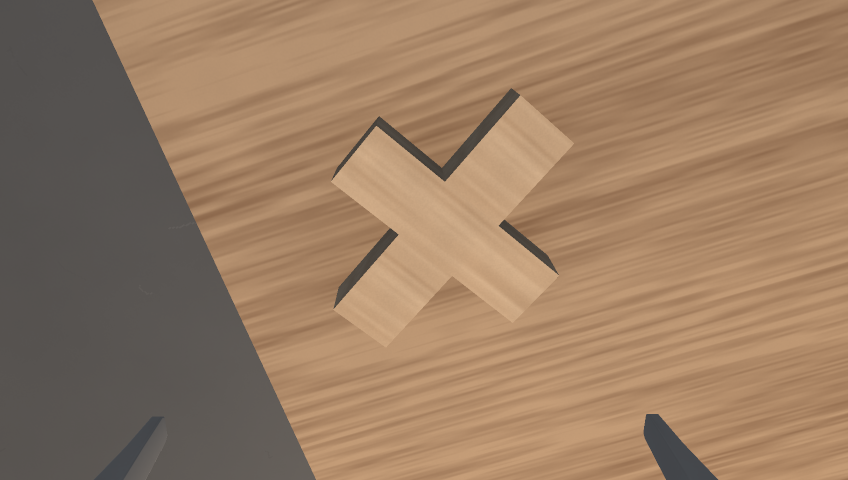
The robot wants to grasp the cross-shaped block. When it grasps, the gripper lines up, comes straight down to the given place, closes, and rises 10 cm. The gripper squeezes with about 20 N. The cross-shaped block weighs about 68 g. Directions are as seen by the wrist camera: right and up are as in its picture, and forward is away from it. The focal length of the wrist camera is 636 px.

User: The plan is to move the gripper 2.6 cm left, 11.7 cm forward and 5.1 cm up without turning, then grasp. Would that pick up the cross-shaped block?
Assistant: No
